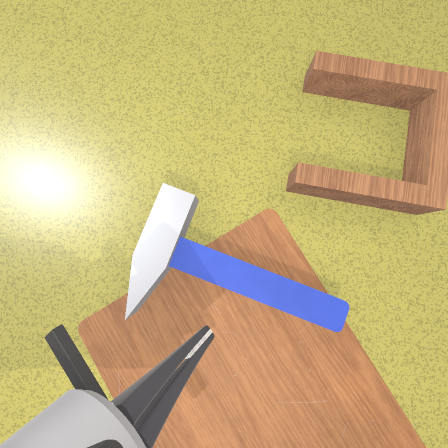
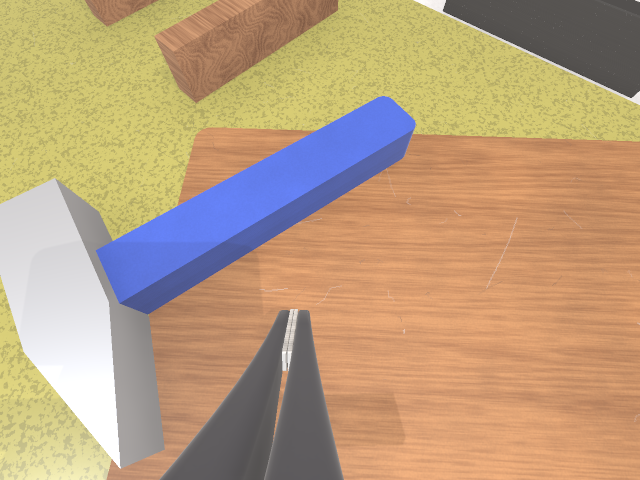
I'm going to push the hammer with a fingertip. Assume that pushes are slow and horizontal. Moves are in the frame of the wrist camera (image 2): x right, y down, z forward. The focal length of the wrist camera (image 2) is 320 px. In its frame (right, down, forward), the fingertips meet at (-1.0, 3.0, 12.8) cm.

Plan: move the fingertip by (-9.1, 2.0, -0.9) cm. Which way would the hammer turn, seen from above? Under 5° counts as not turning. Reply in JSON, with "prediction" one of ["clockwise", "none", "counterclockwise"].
{"prediction": "clockwise"}

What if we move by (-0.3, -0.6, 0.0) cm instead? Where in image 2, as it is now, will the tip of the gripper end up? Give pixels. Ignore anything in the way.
(286, 301)

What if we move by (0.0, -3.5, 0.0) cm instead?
(294, 229)

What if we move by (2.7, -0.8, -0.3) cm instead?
(363, 297)

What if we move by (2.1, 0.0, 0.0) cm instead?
(348, 316)
